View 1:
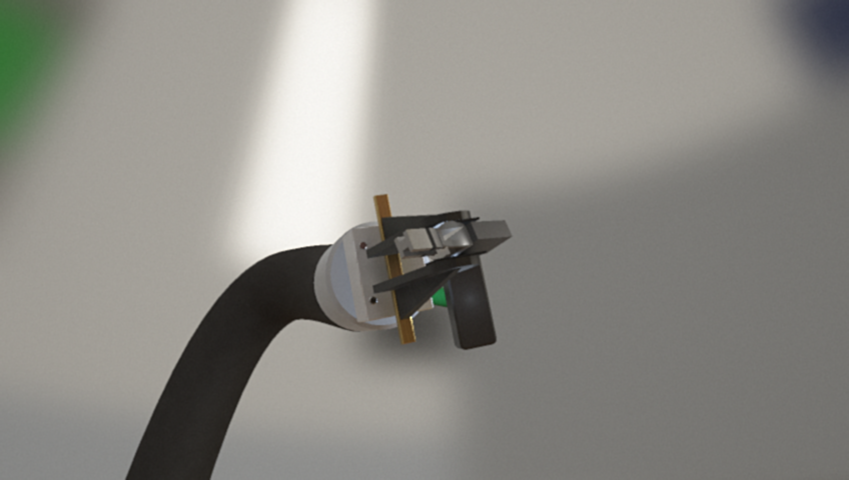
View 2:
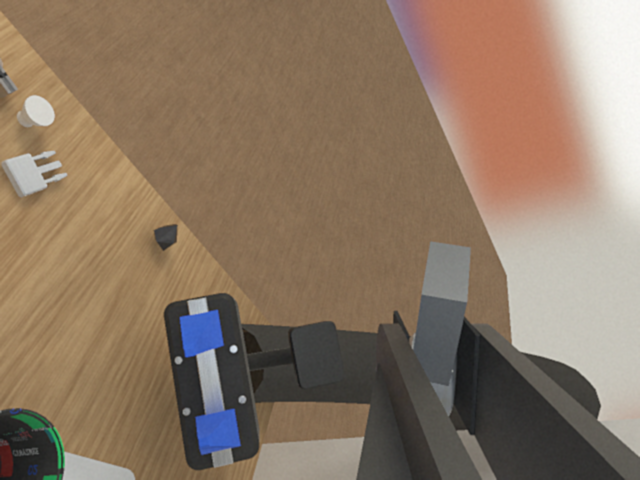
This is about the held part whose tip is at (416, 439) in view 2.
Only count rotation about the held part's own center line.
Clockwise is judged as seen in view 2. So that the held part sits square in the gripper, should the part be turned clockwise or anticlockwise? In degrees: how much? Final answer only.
15° anticlockwise

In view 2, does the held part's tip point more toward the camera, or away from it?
away

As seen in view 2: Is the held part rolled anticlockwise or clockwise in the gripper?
clockwise

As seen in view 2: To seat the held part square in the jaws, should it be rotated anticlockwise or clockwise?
anticlockwise
